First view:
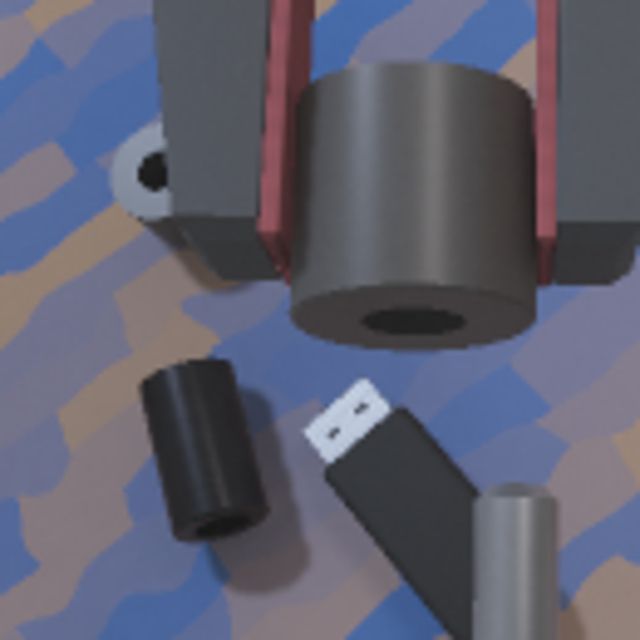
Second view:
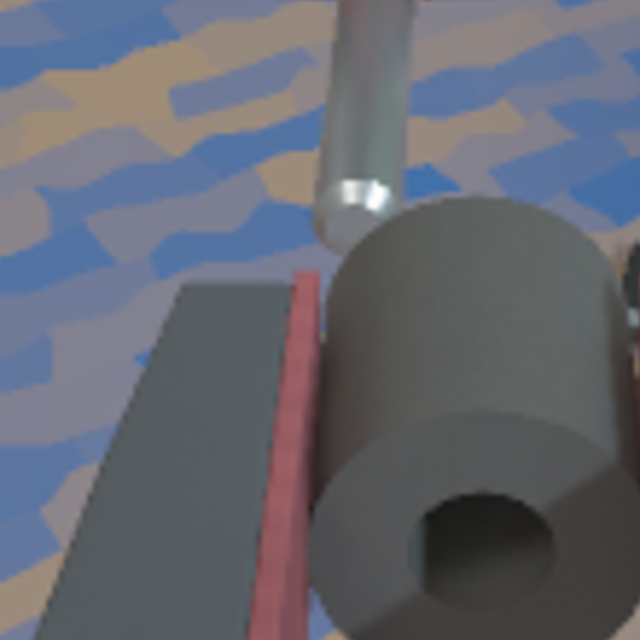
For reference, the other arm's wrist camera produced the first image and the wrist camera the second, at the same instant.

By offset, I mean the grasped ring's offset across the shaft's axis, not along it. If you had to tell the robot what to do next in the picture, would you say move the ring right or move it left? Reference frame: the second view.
I'd say move it left.
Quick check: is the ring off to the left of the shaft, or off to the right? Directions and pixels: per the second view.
It's off to the right.
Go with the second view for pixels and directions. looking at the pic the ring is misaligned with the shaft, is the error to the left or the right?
to the right
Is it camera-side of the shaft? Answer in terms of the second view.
Yes.
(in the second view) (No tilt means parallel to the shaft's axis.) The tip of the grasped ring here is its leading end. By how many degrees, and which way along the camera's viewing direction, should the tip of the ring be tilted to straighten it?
2° away from the camera
